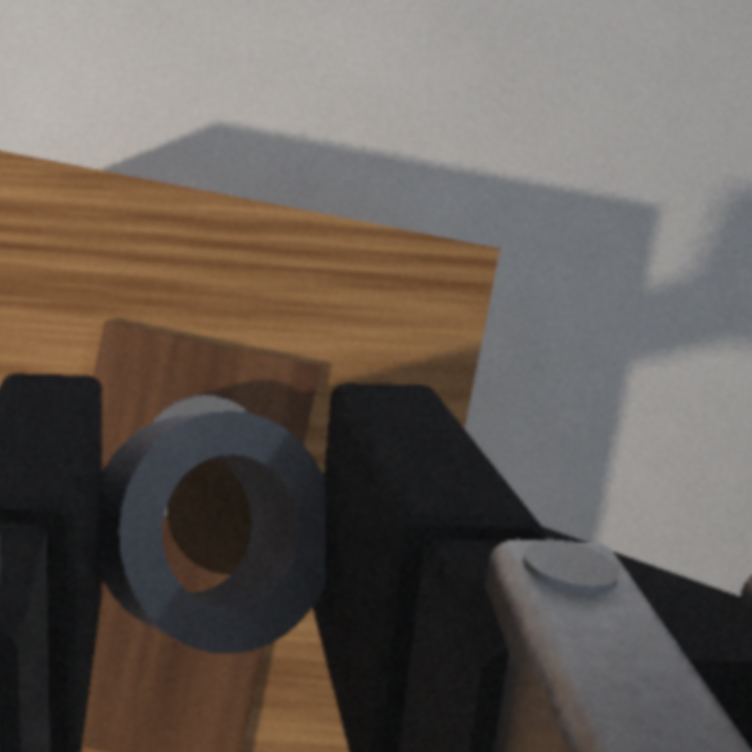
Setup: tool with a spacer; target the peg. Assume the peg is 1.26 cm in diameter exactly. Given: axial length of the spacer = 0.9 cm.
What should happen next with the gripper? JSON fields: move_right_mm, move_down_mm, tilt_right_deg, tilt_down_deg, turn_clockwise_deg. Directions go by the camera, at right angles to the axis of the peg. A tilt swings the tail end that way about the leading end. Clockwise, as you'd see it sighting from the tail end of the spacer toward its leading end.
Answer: {"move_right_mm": 4.0, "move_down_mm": -0.5, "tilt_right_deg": -22, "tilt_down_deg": 5, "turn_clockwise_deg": 0}
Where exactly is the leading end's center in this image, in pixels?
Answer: (191, 522)
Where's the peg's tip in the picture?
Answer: (229, 511)
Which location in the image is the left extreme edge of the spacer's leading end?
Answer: (88, 524)
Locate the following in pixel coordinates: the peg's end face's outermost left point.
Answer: (166, 510)
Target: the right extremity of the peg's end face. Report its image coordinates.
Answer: (292, 512)
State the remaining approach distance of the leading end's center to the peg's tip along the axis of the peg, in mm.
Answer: Unclear when looking along the axis: probably 1 to 12 mm. A side view would settle it.
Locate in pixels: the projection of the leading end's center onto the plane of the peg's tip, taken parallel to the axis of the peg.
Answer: (189, 516)
